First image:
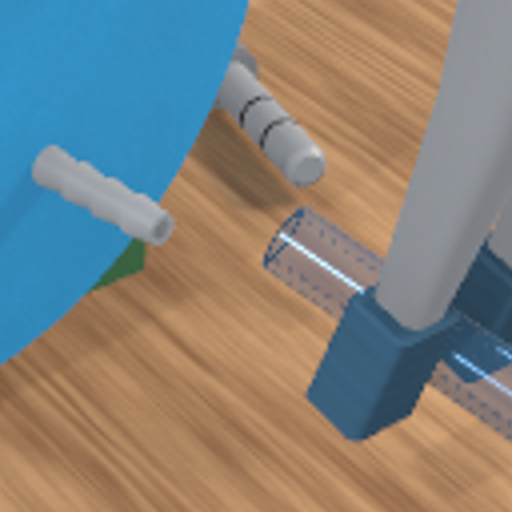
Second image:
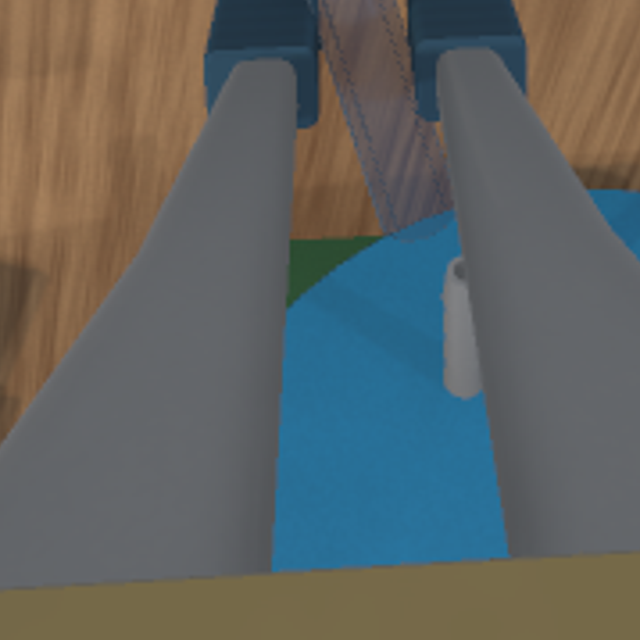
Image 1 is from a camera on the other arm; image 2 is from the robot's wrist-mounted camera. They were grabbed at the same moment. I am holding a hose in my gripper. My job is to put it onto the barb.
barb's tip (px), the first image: x=162, y=229
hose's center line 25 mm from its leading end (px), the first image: x=472, y=367
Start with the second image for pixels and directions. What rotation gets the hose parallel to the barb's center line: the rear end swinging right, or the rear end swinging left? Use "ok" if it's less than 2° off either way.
right
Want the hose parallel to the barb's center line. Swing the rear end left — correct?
no
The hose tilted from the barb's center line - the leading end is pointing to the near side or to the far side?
near side
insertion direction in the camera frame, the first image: [-0.69, -0.43, 0.59]
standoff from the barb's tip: 13 mm
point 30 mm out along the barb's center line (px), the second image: x=465, y=65
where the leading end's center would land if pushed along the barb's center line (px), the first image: x=195, y=188
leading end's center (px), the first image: x=283, y=236
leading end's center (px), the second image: x=420, y=216
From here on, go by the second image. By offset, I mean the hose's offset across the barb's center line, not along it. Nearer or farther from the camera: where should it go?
farther
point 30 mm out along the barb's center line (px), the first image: x=364, y=343
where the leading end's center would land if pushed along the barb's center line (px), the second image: x=422, y=302
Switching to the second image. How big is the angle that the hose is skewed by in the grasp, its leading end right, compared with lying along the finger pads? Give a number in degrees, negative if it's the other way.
13.7
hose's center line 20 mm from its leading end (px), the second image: x=364, y=40
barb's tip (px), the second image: x=464, y=270
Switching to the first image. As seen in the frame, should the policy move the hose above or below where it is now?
Below
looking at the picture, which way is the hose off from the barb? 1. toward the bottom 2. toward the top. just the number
2
